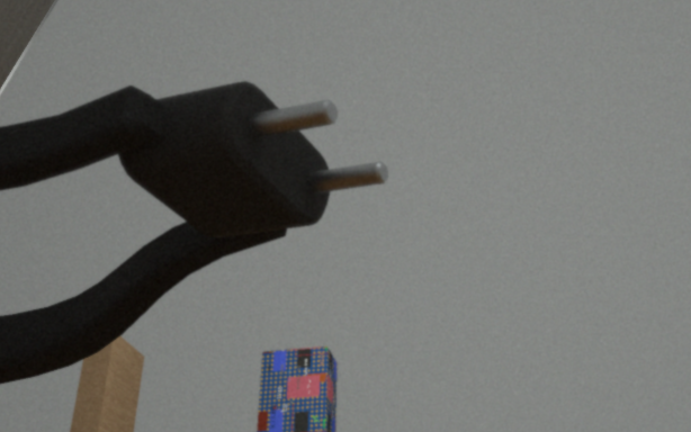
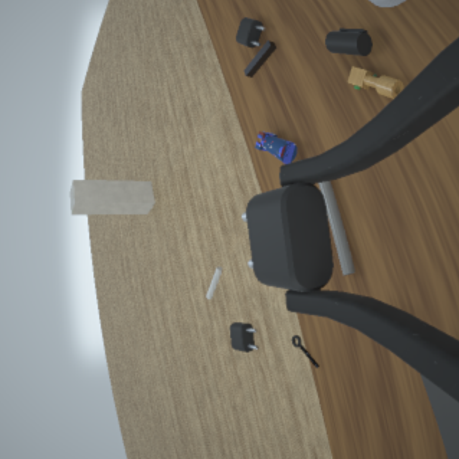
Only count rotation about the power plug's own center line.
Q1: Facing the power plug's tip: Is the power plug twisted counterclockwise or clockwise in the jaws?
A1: Clockwise

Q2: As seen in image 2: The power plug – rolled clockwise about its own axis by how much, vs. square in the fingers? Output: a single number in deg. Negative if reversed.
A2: -5

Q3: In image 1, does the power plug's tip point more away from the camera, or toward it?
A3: Toward

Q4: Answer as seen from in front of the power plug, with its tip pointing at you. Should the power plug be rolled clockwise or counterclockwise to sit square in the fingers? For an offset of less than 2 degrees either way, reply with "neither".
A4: Counterclockwise

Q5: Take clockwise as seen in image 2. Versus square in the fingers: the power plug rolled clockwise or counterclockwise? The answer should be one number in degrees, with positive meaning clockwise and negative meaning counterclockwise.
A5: -5
